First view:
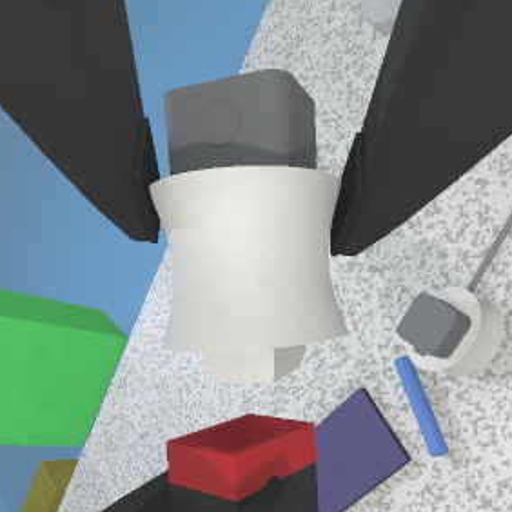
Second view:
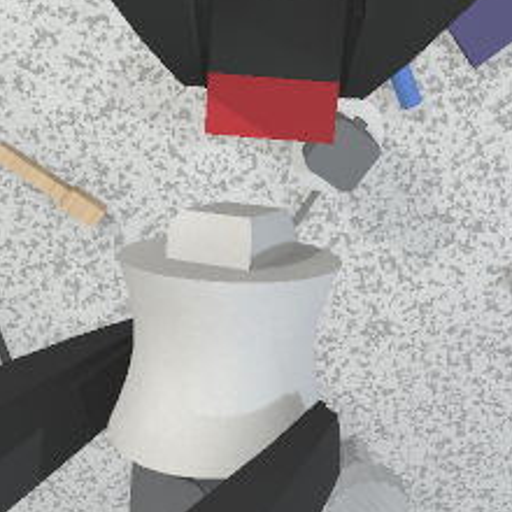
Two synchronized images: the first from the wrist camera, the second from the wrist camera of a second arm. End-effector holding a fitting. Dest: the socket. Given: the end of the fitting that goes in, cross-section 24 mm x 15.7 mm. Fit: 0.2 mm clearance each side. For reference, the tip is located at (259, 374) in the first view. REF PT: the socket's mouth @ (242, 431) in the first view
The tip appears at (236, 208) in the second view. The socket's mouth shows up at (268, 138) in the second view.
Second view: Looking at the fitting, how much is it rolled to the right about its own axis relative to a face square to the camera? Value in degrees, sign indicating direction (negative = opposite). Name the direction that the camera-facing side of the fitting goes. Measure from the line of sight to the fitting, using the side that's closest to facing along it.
-21.8
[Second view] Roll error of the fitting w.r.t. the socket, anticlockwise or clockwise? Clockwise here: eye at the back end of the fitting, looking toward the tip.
anticlockwise
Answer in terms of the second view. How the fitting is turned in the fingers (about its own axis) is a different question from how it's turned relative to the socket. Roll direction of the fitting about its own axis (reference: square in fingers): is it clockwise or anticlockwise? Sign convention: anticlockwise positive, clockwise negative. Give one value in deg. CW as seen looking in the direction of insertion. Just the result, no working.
-21.8
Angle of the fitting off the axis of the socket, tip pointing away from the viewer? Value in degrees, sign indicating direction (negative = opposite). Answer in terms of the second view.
0.0
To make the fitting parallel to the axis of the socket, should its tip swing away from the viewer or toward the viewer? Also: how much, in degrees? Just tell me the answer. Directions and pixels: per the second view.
0.0°
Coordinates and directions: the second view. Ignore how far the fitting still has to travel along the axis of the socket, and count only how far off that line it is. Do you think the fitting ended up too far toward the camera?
No
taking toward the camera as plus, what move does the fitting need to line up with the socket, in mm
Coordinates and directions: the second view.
+1.7 mm
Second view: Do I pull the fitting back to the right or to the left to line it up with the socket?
right
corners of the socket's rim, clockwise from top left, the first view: (180, 440), (250, 416), (300, 423), (232, 451)
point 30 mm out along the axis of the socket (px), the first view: (233, 303)
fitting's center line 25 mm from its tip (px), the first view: (252, 263)
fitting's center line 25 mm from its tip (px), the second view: (227, 338)
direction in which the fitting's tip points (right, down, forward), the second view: [0.08, -0.99, -0.15]
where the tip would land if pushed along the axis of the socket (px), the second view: (242, 135)
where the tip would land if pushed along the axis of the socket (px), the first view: (262, 432)
